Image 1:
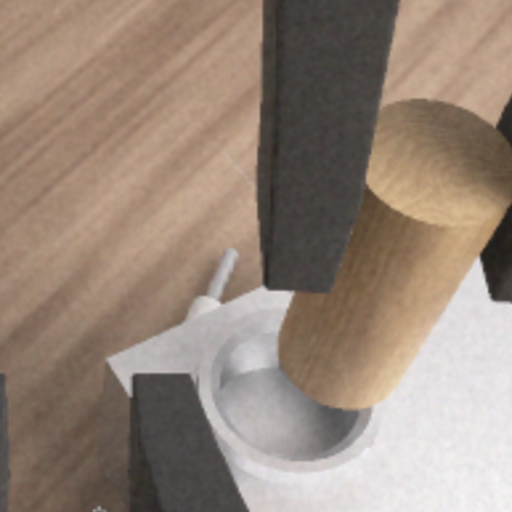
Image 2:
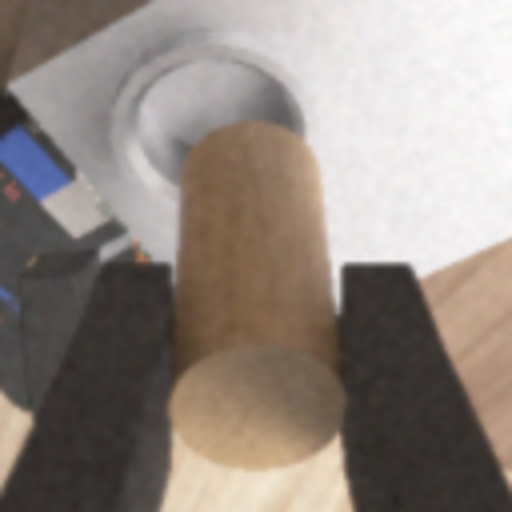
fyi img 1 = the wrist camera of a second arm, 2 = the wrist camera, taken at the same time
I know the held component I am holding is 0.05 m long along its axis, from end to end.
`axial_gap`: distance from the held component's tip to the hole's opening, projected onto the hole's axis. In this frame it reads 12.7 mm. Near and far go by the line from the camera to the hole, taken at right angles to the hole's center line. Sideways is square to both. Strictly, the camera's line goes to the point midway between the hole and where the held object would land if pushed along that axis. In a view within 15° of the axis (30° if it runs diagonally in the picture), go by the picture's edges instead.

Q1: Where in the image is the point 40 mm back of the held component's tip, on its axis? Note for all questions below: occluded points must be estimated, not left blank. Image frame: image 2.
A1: (256, 358)

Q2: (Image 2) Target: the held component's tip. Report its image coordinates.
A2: (250, 181)

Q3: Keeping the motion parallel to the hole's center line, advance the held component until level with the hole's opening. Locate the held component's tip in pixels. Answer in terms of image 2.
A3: (251, 136)

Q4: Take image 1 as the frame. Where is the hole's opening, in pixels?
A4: (291, 386)

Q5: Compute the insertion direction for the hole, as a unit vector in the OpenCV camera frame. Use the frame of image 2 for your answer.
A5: [0.00, -0.61, 0.80]

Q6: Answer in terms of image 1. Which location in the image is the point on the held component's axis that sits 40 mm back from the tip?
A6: (413, 205)

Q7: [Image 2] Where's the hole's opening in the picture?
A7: (215, 137)

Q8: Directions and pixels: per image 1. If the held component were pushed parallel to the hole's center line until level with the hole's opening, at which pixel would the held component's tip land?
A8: (324, 388)

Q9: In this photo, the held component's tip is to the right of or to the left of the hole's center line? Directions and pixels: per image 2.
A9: Right

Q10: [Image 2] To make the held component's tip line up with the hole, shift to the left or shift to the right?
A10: Left

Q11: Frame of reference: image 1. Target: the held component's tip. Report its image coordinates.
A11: (340, 352)

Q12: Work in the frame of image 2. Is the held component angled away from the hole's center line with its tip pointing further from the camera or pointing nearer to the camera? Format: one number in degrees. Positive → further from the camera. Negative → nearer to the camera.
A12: 0

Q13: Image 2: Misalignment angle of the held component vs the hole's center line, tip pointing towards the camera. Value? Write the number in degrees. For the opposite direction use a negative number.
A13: 0

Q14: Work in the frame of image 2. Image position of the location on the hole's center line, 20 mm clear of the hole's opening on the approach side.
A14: (211, 210)

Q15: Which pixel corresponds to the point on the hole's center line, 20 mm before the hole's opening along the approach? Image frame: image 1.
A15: (315, 328)

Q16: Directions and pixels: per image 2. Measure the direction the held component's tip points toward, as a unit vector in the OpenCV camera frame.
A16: [-0.02, -0.60, 0.80]
